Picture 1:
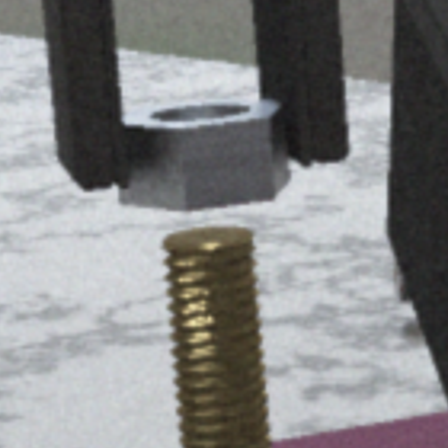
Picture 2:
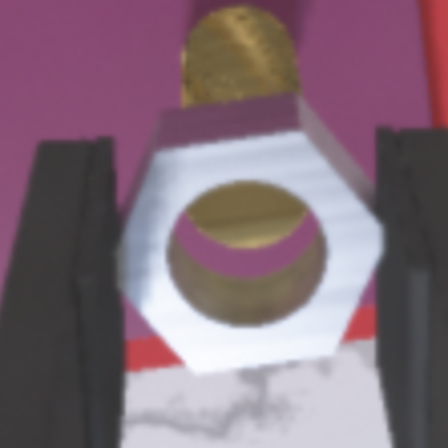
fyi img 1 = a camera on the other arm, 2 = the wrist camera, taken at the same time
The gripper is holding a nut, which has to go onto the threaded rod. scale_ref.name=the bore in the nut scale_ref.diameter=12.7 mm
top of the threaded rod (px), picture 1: (207, 235)
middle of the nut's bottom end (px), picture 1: (206, 194)
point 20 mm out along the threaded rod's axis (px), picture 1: (193, 75)
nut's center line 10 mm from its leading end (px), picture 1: (199, 114)
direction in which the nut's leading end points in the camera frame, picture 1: [0.09, 0.98, 0.16]
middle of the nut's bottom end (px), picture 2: (245, 208)
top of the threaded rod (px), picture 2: (246, 188)
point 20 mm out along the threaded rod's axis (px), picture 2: (252, 281)
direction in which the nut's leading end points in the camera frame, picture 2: [0.00, -0.40, 0.92]
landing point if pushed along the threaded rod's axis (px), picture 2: (244, 186)
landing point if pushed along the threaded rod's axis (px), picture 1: (209, 235)
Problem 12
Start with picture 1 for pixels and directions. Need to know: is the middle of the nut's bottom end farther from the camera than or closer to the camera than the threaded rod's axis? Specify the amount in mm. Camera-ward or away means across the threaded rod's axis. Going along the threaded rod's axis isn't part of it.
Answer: closer, 0.1 mm
